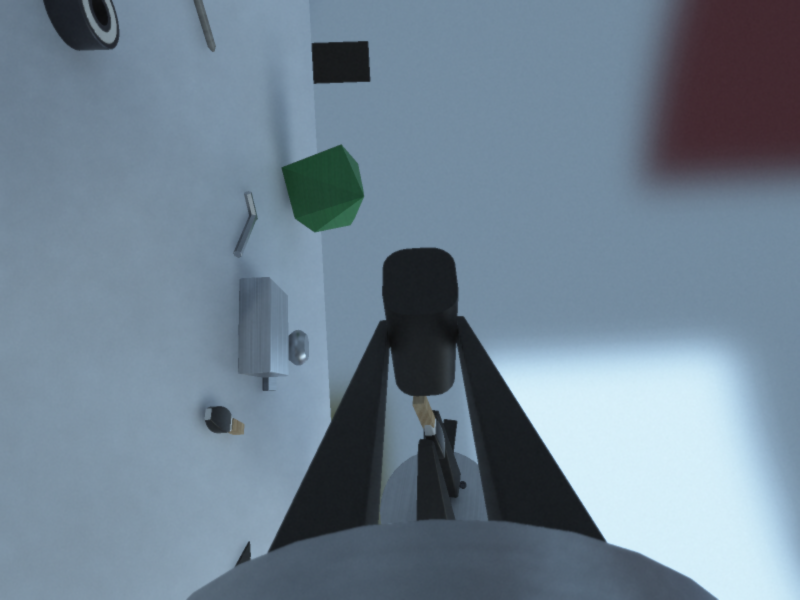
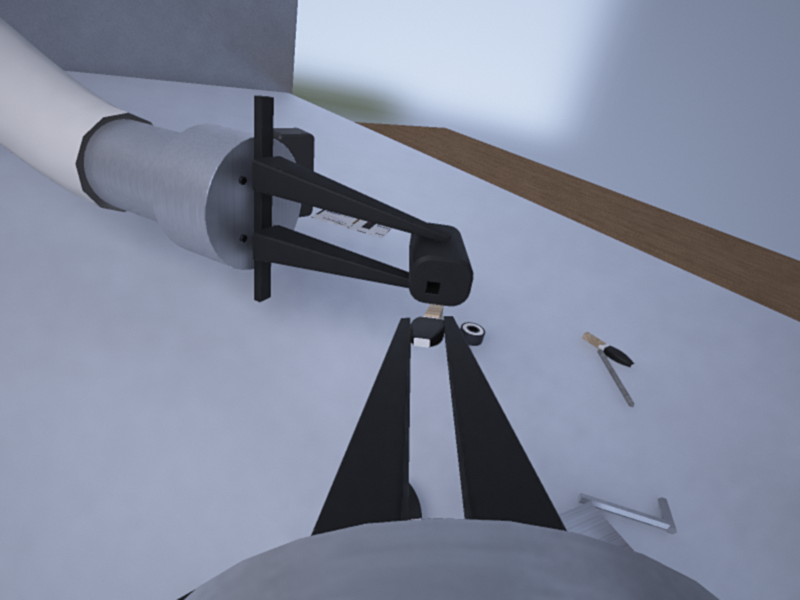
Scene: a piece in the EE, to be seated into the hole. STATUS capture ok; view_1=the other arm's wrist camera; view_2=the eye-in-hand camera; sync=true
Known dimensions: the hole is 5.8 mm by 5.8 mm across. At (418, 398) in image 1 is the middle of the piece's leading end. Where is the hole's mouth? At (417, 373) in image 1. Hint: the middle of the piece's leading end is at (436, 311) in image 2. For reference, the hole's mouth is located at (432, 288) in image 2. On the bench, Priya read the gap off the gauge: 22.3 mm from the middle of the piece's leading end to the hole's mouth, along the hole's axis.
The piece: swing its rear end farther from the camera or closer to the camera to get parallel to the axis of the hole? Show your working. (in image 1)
Tip at (418, 398)
30 mm back along its center line: (435, 437)
If it were straight, that would be at (421, 427)
The difference has a component of 11.9 px closer to the camera
At about 1.96 px/mm, that's 11.9 / 1.96 = 6.1 mm
Its rear end leans asin(6.1 / 30) = 12° that way, so its tip points farther from the camera
=> farther
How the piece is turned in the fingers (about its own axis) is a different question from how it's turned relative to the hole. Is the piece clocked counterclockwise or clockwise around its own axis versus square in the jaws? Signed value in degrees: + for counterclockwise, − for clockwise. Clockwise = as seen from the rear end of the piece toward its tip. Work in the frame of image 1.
-8
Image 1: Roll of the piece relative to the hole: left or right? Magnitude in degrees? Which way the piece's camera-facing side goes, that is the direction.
left, 5 deg
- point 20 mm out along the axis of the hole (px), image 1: (418, 397)
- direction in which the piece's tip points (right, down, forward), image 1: [-0.29, -0.75, -0.60]
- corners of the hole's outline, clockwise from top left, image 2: (427, 281), (440, 283), (438, 294), (425, 293)
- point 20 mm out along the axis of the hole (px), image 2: (435, 308)
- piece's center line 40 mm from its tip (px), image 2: (423, 338)
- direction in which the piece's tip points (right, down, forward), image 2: [0.18, -0.20, 0.96]
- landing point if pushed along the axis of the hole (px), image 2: (433, 288)
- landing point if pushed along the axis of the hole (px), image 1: (416, 372)
